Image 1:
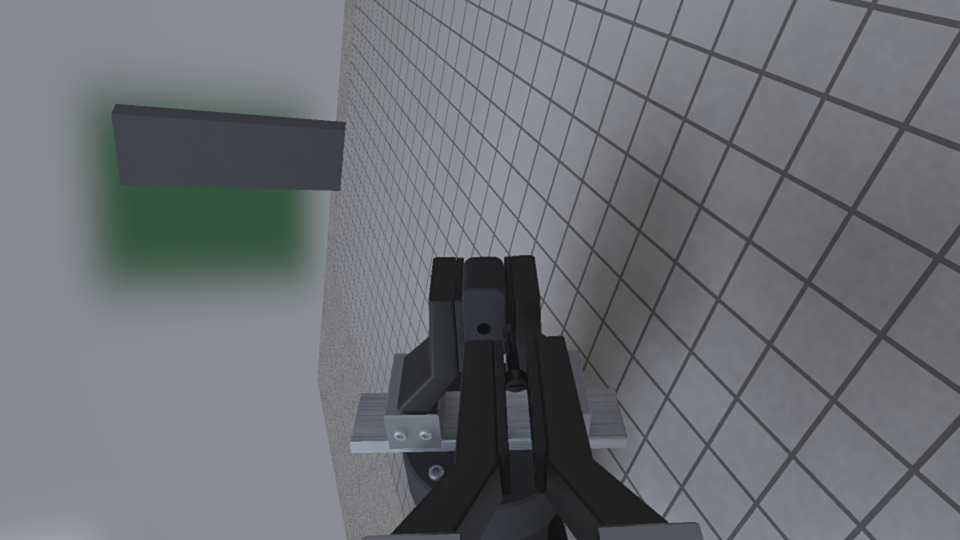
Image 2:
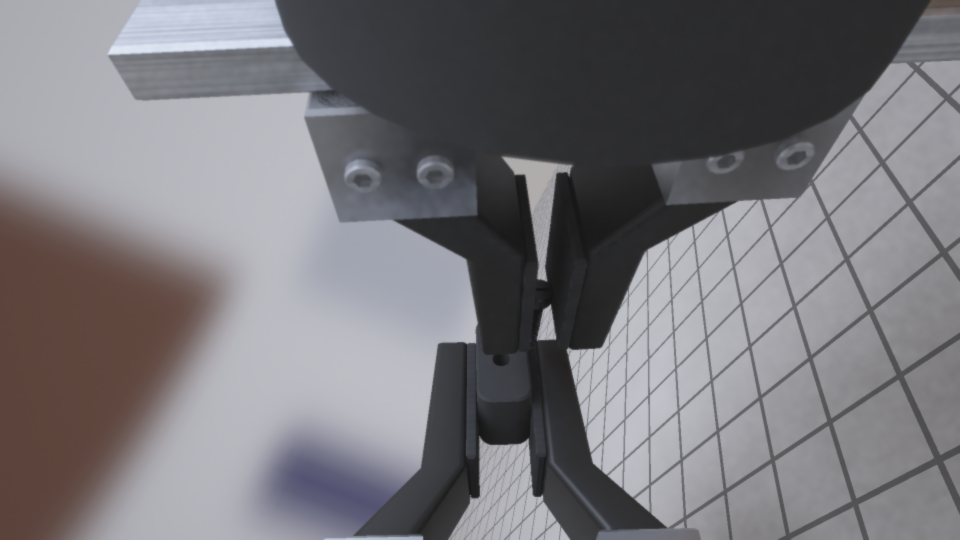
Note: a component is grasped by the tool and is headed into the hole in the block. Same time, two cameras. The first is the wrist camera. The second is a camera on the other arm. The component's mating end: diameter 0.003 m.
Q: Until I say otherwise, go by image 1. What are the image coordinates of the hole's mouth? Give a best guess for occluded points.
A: (484, 328)

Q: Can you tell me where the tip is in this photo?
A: (507, 326)

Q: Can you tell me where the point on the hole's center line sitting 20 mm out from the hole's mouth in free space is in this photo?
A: (484, 381)

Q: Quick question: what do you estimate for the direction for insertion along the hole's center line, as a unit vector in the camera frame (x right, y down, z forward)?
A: [0.00, -0.52, 0.85]

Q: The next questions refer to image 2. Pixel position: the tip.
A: (529, 343)

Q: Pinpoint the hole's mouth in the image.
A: (501, 359)

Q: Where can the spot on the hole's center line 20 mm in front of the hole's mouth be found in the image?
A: (500, 291)

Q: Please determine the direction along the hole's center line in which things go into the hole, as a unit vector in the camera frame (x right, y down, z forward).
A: [0.03, 0.77, 0.63]

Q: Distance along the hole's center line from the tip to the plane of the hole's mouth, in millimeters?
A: 2 mm

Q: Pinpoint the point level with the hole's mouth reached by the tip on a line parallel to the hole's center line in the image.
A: (529, 350)

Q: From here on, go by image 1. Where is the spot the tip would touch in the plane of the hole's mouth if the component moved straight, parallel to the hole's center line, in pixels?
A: (507, 321)

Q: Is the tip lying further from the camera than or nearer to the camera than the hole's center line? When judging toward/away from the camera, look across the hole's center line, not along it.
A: Nearer

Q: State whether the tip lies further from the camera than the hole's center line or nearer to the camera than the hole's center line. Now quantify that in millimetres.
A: Nearer, 2 mm

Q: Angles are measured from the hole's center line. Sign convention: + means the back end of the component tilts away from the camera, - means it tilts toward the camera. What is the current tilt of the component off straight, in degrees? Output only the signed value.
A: +9

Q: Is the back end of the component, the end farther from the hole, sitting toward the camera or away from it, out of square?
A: Away from it

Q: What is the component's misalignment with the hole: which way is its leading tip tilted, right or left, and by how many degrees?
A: Left, 4 degrees

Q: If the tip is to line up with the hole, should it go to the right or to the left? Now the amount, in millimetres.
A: Left, 6 mm

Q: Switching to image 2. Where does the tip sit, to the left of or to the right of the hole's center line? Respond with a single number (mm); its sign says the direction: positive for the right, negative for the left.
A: 6

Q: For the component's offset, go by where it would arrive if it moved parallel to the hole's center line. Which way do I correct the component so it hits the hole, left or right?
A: left

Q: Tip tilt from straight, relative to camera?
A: 9° away from the camera.

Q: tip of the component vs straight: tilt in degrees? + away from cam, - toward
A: +9°
